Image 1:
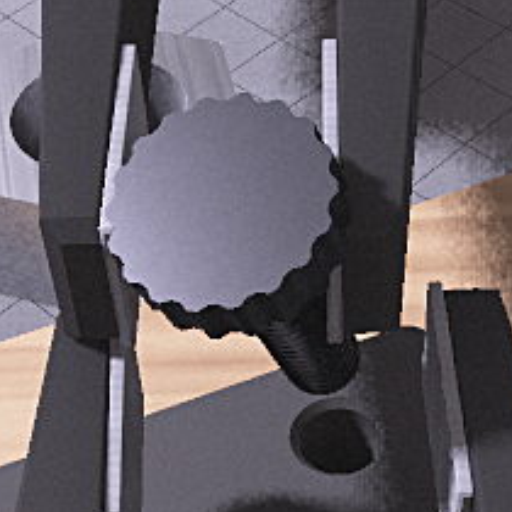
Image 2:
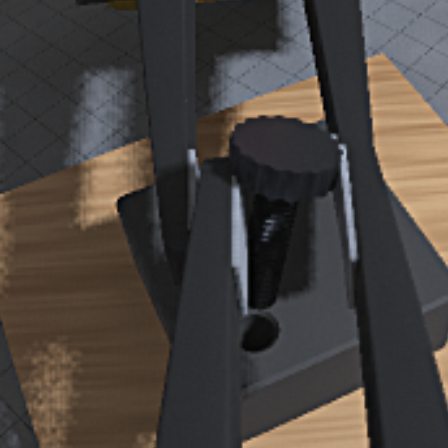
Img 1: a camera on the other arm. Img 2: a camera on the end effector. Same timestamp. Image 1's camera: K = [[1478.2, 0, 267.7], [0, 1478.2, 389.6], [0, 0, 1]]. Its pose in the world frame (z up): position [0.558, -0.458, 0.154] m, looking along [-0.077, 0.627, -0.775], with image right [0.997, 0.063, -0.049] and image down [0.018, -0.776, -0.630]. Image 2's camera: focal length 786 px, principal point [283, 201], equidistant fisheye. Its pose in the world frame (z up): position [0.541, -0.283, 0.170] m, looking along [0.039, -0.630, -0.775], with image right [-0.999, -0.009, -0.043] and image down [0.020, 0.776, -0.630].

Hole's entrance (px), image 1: [339, 435]
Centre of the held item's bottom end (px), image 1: [323, 359]
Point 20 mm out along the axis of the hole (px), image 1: [337, 307]
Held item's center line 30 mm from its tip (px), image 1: [233, 221]
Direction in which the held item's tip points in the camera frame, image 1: [0.28, 0.35, 0.89]
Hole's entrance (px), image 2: [253, 330]
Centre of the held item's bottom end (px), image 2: [256, 297]
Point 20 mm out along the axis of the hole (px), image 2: [245, 276]
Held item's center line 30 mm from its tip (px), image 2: [283, 162]
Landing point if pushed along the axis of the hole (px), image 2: [260, 329]
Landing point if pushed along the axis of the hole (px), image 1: [325, 436]
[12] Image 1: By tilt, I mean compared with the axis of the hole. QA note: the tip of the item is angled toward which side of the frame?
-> Right
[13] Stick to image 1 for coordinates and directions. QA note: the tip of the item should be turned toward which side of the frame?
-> Left
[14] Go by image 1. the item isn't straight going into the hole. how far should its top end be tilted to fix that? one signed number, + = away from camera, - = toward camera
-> +17.4°
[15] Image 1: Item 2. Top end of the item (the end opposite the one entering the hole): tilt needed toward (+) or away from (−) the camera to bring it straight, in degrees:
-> -17.4°
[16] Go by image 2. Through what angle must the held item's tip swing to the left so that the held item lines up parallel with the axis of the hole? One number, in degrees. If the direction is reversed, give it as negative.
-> -14.8
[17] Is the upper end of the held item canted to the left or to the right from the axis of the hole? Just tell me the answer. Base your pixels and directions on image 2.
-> Right
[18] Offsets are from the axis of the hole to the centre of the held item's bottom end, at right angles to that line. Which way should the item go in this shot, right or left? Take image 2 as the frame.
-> It should go left.
